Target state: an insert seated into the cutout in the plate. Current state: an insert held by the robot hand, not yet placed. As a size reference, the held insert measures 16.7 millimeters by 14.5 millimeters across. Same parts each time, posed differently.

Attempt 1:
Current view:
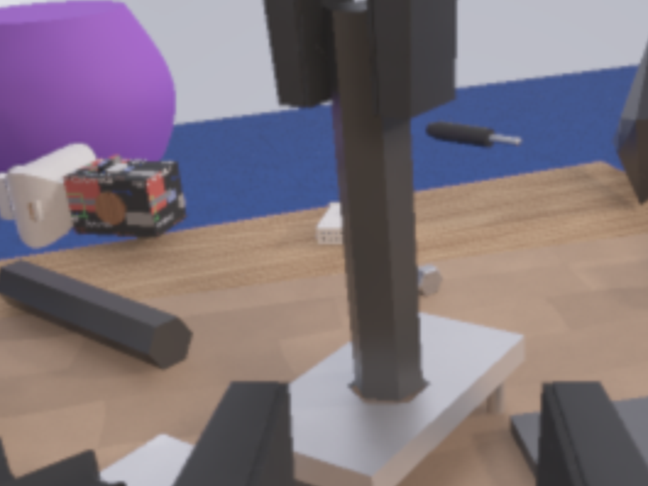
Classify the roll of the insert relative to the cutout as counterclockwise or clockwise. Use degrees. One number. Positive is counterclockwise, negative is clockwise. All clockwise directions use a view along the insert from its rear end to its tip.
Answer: -10
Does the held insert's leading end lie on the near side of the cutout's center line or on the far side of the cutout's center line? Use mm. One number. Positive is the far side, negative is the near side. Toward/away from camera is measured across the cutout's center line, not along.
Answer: -0.2
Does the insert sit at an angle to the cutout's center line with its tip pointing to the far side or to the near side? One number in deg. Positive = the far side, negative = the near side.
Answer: 0
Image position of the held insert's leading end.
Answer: (388, 384)
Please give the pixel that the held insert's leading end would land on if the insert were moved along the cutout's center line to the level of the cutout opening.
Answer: (388, 385)
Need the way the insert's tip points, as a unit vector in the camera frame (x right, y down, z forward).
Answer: [0.04, 0.89, 0.46]

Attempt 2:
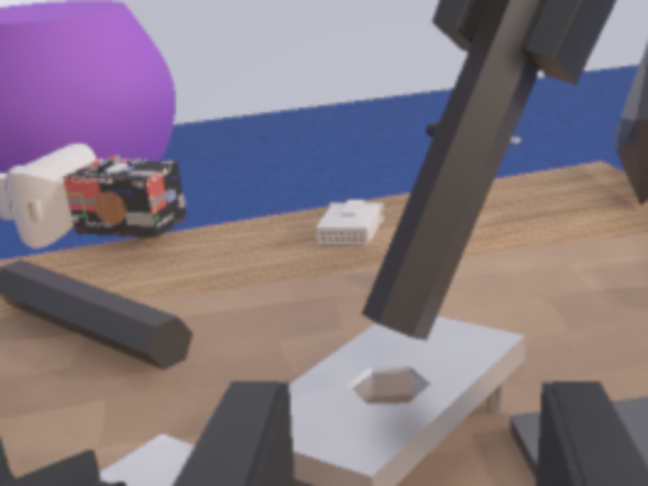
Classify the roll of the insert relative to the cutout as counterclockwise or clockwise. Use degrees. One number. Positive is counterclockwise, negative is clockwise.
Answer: 0
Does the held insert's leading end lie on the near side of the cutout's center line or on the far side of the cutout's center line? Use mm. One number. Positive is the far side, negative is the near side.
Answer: +3.0
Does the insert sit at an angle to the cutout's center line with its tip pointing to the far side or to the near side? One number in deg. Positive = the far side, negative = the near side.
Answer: -19
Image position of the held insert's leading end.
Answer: (394, 327)
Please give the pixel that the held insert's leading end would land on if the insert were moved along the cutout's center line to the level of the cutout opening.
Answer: (397, 378)
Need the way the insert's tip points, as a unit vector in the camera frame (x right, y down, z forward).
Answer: [-0.38, 0.92, 0.11]

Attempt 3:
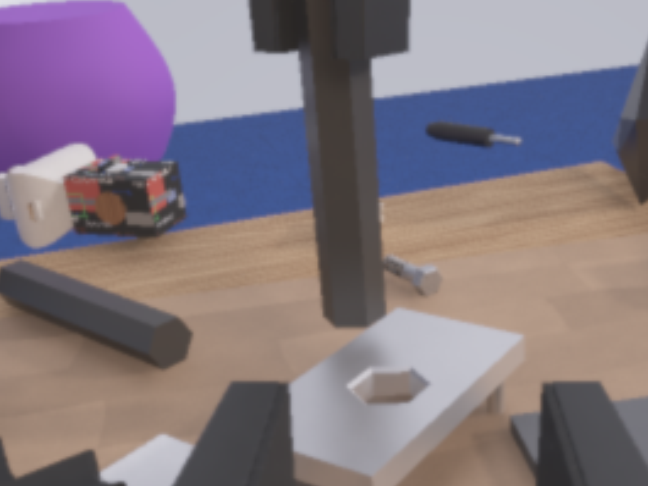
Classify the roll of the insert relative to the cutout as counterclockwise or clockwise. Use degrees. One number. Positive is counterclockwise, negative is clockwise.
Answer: -2
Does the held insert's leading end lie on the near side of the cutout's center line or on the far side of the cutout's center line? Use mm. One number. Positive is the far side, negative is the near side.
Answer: +27.7
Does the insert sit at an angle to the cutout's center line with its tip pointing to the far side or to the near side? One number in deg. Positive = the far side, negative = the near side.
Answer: -1
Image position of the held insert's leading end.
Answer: (354, 316)
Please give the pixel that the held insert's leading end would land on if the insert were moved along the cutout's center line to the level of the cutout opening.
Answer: (356, 335)
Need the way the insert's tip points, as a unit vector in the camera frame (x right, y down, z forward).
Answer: [0.04, 0.89, 0.45]

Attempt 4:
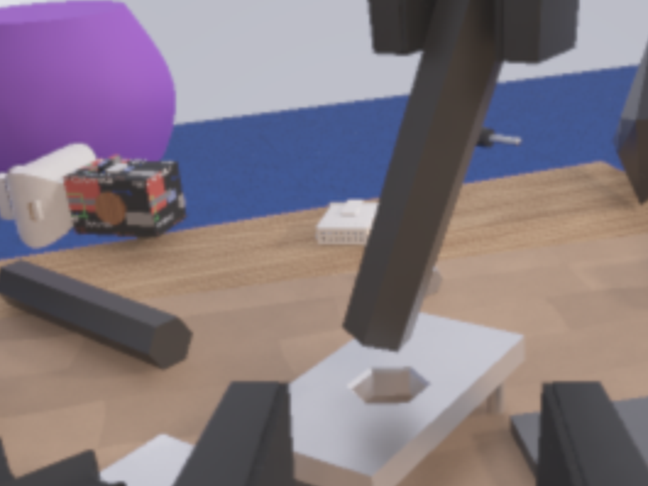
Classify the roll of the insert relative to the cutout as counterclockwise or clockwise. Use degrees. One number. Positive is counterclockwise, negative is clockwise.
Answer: +11
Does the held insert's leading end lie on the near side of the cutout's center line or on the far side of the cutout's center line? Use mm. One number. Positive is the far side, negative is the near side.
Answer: +0.9
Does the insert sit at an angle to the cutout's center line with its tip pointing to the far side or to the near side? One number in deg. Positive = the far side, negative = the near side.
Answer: +4
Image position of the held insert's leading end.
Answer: (376, 332)
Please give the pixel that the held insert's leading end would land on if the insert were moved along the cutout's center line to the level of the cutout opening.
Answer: (380, 383)
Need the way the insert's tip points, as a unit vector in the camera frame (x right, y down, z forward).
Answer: [-0.28, 0.83, 0.48]

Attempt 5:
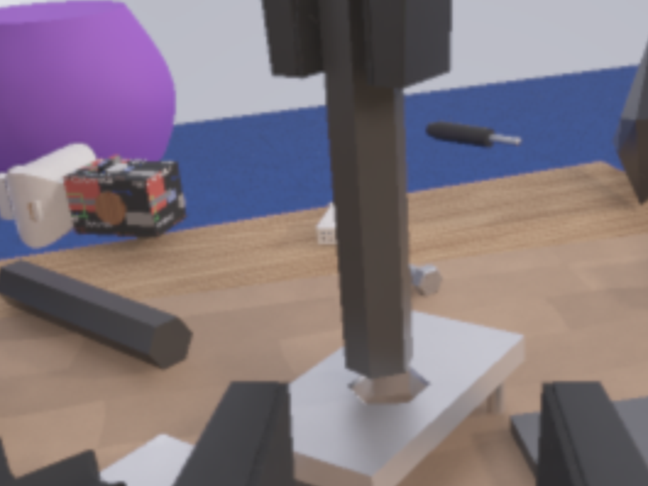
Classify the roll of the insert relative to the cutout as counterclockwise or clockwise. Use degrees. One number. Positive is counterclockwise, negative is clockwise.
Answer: +19
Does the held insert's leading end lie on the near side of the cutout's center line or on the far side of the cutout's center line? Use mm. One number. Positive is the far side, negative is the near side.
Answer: +1.2
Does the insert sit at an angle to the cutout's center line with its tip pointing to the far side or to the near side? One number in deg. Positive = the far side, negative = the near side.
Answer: 0
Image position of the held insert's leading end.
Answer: (379, 362)
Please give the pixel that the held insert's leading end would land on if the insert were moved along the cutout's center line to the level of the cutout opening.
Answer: (380, 382)
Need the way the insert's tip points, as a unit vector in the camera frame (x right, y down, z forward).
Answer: [0.03, 0.89, 0.45]

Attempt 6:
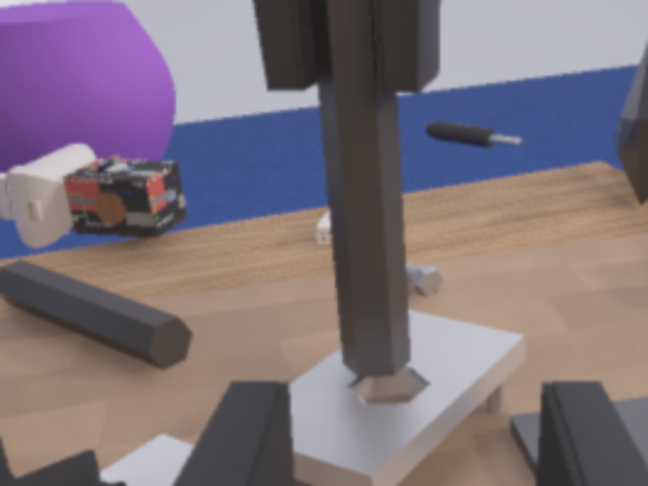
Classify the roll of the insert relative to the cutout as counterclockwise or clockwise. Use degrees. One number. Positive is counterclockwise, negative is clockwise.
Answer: +2
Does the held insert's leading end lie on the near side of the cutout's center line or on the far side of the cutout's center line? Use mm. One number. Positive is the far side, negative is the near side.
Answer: +6.3
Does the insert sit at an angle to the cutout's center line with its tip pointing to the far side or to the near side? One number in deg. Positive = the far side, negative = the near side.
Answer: 0
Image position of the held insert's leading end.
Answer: (376, 362)
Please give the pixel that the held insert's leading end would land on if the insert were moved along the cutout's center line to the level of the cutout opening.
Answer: (377, 372)
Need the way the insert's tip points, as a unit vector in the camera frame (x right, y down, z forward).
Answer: [0.04, 0.89, 0.46]

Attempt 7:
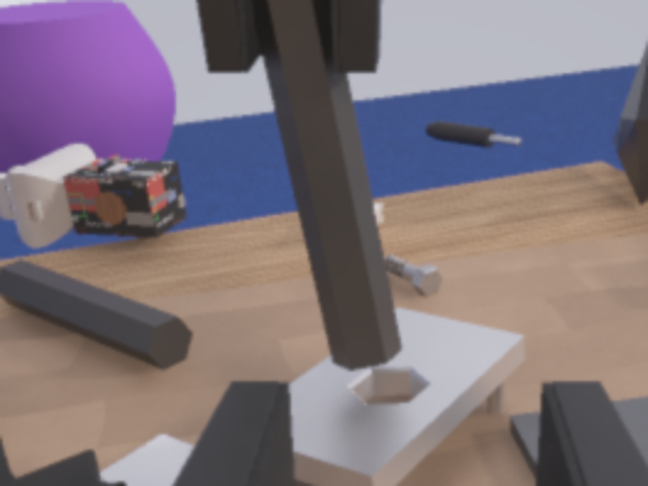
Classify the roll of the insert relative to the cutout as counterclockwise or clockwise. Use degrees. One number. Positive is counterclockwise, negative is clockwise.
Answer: +7
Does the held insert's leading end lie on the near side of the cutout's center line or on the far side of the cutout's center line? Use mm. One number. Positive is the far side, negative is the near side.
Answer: -0.2
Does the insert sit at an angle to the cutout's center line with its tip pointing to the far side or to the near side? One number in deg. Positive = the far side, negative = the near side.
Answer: -7
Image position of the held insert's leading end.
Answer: (367, 356)
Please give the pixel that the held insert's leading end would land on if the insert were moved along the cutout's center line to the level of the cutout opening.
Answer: (370, 386)
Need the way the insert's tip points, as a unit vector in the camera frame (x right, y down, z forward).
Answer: [0.18, 0.92, 0.34]

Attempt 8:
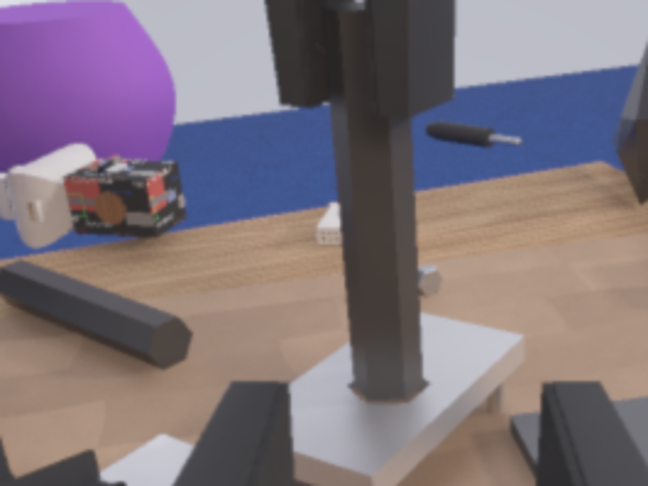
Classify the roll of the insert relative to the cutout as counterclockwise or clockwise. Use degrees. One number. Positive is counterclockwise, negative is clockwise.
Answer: 0
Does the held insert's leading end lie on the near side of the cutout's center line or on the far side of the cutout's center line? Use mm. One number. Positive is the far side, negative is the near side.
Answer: 0.0
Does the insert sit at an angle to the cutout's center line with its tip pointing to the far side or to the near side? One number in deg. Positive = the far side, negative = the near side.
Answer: 0
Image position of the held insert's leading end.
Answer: (388, 384)
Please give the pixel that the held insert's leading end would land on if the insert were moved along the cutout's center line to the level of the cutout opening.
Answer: (388, 384)
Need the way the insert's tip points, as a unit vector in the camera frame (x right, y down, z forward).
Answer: [0.04, 0.89, 0.46]
